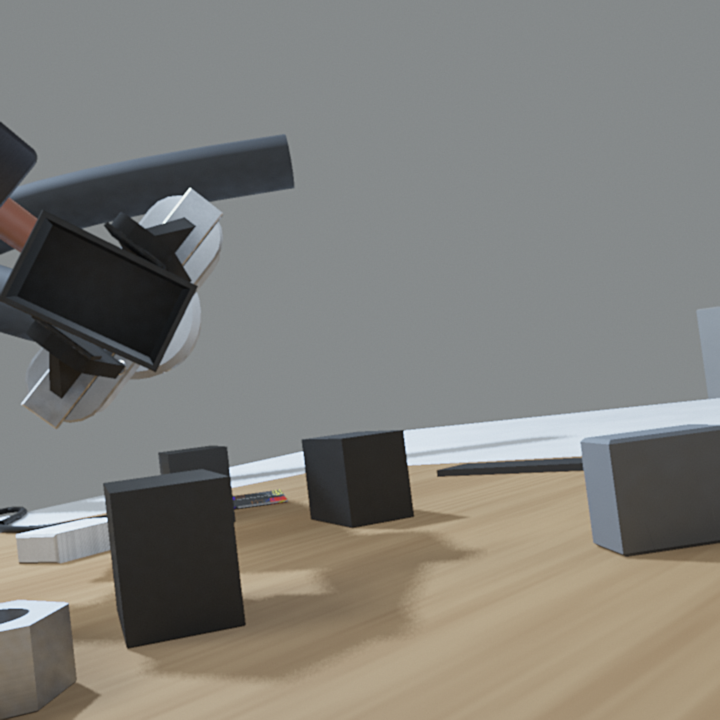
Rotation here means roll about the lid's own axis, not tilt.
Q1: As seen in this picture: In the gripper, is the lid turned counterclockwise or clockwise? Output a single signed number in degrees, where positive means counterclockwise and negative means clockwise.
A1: 11
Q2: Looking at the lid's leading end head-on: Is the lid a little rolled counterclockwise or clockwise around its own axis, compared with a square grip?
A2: counterclockwise
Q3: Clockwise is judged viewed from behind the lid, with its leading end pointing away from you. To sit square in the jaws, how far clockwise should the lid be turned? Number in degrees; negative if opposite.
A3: -11
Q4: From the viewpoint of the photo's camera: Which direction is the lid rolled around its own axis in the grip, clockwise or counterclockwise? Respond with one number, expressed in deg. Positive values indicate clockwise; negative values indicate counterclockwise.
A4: -11
